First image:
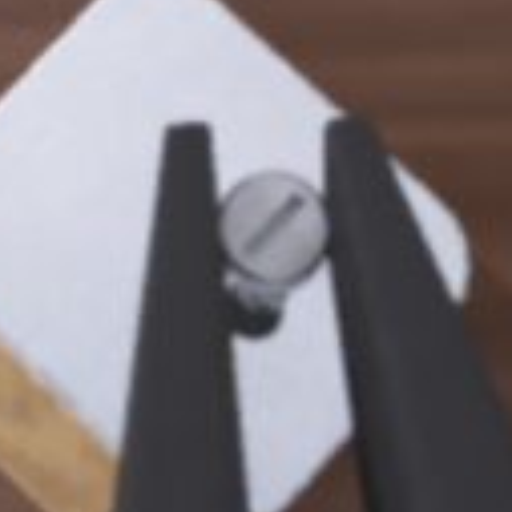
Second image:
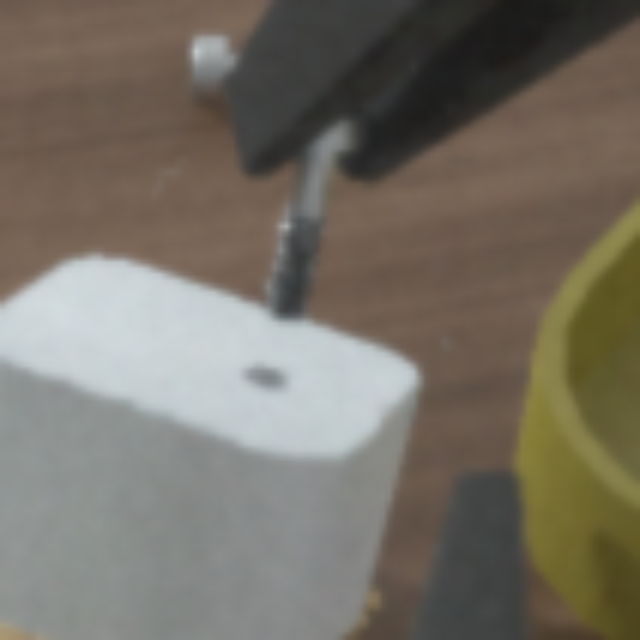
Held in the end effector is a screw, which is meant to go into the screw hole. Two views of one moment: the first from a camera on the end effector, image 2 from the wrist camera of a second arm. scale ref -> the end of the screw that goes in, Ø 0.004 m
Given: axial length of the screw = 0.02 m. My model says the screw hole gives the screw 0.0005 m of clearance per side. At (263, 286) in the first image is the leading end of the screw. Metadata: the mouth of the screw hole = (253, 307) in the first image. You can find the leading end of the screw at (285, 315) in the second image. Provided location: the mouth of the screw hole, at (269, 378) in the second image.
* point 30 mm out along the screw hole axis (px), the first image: (271, 256)
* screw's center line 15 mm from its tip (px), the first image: (270, 243)
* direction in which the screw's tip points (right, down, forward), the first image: [0.01, 0.41, 0.91]
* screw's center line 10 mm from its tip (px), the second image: (306, 211)
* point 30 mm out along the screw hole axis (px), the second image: (345, 70)
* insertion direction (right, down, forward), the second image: [-0.25, 0.94, 0.24]
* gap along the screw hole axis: 5.8 mm
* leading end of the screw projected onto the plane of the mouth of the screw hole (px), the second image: (270, 374)
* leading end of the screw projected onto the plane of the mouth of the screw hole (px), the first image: (259, 295)
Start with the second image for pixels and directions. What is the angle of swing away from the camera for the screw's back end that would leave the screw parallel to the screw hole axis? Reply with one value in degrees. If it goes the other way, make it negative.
-4
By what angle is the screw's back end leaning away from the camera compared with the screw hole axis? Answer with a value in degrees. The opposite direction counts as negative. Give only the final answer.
+4
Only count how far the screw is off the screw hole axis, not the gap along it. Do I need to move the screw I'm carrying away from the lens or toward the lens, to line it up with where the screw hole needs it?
I need to move it toward the lens.
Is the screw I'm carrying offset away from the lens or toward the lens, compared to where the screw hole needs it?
It's offset away from the lens.
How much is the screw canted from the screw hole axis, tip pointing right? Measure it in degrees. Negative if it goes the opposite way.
+2
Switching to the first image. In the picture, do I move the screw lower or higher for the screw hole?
Move it lower in the picture.
